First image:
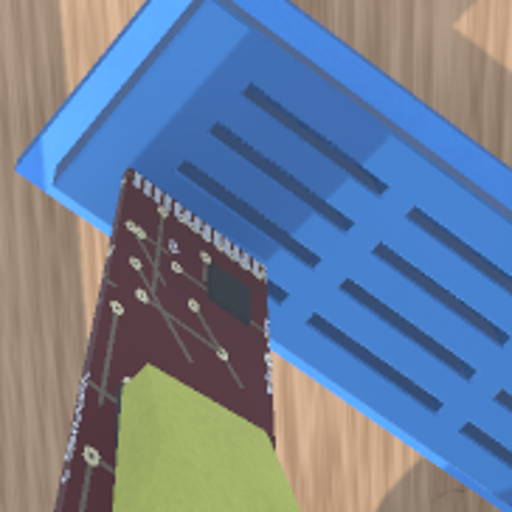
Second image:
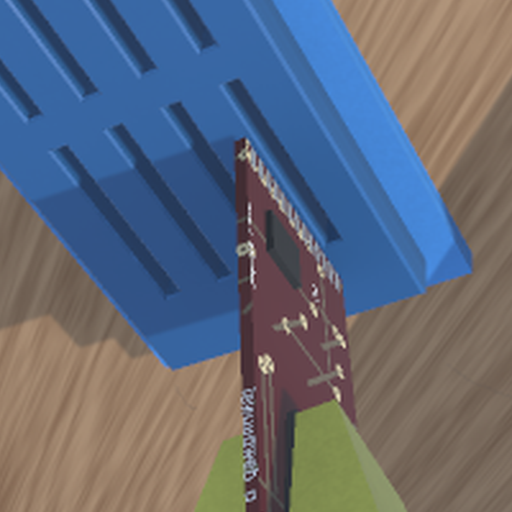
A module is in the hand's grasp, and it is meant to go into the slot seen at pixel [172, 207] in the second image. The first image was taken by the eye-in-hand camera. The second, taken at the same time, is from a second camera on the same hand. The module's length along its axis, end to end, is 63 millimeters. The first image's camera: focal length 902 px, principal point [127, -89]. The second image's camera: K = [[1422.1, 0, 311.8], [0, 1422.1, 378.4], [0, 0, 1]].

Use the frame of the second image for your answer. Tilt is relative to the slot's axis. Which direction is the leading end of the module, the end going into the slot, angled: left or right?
left

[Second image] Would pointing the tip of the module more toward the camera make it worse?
No

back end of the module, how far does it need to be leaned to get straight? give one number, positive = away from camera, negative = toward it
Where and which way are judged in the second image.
+2°

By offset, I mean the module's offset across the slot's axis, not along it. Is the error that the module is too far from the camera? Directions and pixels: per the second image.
No

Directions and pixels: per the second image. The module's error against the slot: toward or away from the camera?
Toward

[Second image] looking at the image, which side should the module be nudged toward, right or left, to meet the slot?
left

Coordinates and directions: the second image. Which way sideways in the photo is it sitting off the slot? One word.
right

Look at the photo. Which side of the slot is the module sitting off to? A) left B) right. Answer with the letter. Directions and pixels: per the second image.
B
